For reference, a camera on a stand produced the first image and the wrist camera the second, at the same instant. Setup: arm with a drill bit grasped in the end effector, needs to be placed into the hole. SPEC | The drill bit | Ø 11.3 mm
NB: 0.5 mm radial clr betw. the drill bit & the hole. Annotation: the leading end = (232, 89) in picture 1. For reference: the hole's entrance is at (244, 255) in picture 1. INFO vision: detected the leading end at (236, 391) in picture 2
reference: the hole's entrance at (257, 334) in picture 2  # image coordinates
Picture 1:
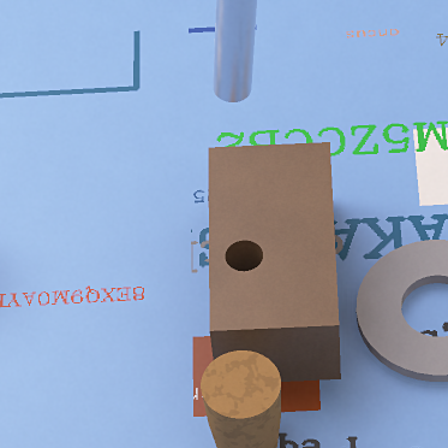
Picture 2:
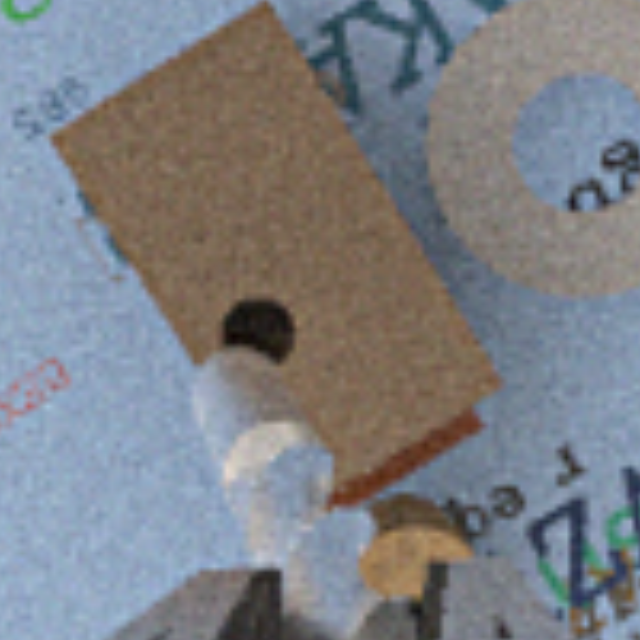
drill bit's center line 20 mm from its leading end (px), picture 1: (234, 45)
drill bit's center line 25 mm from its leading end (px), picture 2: (254, 427)
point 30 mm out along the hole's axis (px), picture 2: (255, 366)
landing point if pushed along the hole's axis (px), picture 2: (245, 305)
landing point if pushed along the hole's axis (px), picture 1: (246, 242)
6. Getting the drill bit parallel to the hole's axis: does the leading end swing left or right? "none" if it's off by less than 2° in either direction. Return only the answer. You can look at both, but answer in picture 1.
right
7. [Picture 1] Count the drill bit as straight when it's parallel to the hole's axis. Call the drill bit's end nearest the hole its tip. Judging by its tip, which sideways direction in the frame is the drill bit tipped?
Left
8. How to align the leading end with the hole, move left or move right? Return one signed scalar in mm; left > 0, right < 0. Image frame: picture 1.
1.2
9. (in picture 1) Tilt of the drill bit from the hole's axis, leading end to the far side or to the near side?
far side
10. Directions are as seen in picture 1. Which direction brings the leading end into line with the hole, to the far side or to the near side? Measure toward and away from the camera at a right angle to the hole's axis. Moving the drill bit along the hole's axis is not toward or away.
near side
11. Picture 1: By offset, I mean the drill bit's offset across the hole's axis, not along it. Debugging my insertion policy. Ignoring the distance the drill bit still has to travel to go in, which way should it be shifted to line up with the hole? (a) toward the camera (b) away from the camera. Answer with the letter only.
a
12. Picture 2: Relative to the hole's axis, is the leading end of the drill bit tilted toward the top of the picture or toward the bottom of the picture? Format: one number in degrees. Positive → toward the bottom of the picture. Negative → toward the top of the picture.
1
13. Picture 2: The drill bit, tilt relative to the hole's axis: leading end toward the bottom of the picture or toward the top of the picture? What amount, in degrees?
down, 1°
